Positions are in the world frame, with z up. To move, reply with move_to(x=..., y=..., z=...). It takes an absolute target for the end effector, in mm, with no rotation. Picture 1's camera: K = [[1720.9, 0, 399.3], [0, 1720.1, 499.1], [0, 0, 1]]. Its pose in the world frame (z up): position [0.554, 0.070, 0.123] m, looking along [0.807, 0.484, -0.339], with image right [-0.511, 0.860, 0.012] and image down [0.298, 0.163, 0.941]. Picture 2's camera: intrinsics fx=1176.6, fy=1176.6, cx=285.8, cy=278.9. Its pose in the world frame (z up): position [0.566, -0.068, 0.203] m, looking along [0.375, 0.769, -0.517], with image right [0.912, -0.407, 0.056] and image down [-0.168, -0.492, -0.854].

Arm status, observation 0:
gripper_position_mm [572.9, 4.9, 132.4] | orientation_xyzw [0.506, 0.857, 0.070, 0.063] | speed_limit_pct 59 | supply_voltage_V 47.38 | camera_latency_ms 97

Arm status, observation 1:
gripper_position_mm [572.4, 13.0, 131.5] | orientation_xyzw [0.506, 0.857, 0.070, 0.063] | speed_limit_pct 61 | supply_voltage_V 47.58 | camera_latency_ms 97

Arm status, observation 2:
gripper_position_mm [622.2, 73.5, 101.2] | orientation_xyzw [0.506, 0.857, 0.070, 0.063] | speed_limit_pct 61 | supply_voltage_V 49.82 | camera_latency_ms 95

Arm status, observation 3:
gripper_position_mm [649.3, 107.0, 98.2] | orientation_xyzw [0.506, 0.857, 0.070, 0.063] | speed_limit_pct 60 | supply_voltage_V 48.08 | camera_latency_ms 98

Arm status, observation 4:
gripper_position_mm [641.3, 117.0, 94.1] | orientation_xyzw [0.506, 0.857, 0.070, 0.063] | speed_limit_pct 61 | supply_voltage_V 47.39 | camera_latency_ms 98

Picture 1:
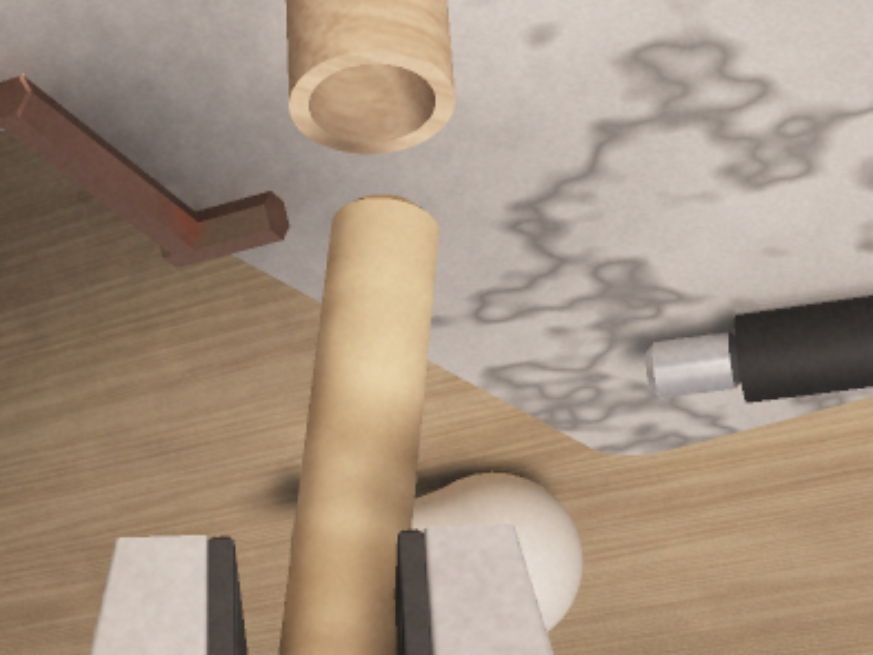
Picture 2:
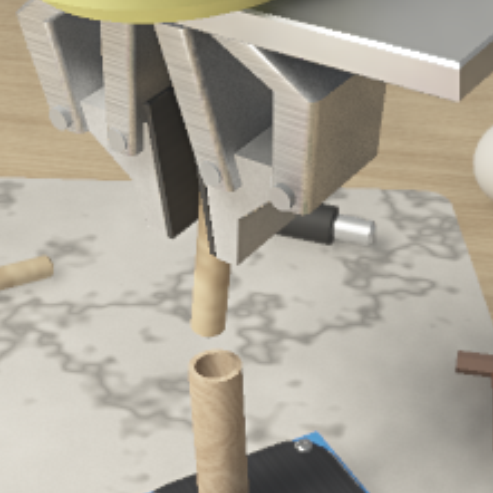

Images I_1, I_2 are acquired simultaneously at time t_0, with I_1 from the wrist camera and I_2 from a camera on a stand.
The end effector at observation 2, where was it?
[622.2, 73.5, 101.2]

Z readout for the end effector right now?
94.1 mm

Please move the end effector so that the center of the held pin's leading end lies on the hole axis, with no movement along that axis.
move_to(x=642.3, y=116.9, z=94.2)

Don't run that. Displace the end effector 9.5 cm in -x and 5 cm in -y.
move_to(x=546.3, y=67.0, z=94.1)
